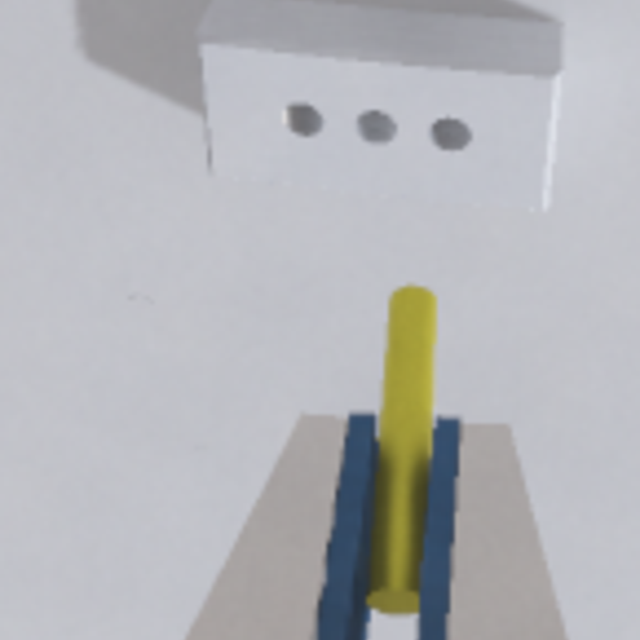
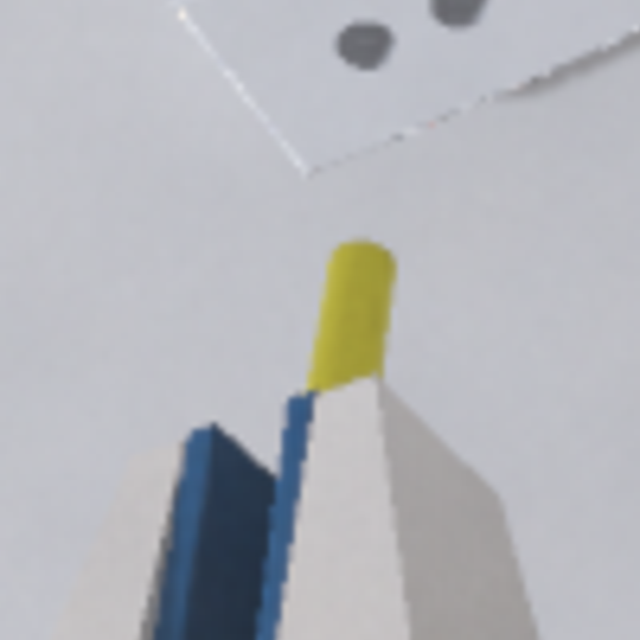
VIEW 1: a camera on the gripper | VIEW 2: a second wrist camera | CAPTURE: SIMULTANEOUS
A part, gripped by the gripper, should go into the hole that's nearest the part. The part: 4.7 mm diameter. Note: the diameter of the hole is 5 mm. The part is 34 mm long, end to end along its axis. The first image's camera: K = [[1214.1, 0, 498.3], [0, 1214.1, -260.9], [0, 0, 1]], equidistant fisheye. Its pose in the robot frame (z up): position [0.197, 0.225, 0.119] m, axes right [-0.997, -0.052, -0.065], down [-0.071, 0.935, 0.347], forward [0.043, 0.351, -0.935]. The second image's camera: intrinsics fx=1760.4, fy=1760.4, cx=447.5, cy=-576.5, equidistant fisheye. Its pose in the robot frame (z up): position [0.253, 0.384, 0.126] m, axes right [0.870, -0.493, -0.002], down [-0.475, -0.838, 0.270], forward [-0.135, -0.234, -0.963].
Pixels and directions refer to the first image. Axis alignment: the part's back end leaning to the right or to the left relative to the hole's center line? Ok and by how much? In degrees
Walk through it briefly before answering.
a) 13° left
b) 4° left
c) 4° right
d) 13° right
Tip at (413, 301)
30 mm back along its center line: (399, 560)
If it were straight, that would be at (369, 558)
The difference has a component of 29.6 px to the right
At about 12.69 px/mm, that's 29.6 / 12.69 = 2.3 mm
Its back end leans asin(2.3 / 30) = 4° that way, so its tip points to the left
So: c

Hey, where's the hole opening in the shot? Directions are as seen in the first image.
(450, 134)

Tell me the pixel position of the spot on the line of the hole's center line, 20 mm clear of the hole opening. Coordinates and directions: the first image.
(430, 255)

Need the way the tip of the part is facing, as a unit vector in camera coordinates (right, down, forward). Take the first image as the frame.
[-0.01, -0.35, 0.94]

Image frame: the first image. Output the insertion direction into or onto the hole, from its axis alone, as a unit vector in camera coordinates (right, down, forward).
[0.07, -0.35, 0.94]

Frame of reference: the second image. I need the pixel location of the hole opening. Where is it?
(366, 46)

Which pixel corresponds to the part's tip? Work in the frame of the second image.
(362, 264)

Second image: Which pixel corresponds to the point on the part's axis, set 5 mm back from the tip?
(354, 316)

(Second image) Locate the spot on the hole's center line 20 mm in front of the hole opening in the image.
(354, 207)

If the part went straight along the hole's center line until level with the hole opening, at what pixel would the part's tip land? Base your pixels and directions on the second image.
(377, 41)

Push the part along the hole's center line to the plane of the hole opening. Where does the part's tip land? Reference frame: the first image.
(441, 134)

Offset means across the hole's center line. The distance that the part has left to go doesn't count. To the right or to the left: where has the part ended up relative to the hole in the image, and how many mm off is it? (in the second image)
To the right, 0.8 mm

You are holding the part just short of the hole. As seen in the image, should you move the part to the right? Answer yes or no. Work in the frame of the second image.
No
